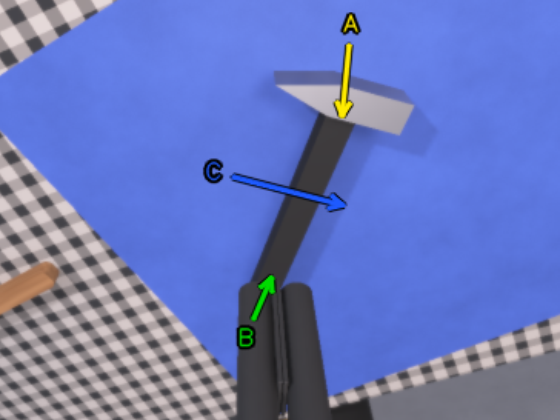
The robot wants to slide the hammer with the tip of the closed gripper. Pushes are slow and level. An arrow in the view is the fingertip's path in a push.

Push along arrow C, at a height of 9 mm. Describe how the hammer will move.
It slides, and turns counterclockwise by about 35° (seen from above).

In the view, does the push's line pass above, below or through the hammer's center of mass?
Below it

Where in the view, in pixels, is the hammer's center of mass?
(343, 114)

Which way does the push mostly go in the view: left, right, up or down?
right

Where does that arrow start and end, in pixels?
From (233, 177) to (342, 205)
